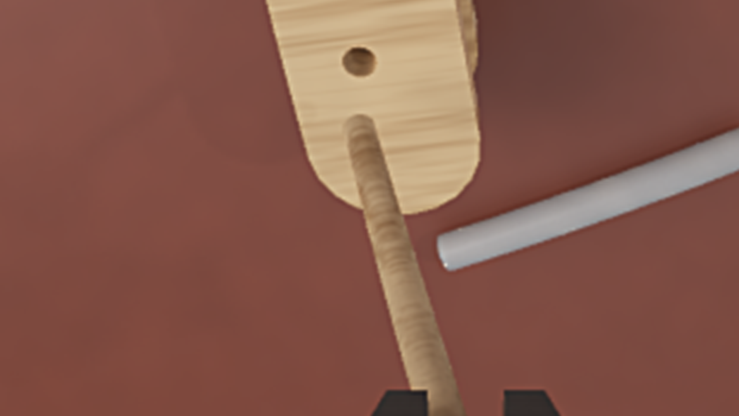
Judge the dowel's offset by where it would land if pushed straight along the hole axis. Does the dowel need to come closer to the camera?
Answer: Yes.
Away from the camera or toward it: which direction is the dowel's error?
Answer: Away from the camera.
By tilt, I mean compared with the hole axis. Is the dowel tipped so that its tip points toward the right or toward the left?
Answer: Its tip points toward the left.
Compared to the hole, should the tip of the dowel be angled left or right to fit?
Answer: Right.
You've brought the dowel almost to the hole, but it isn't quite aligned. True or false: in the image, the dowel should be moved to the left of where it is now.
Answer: True
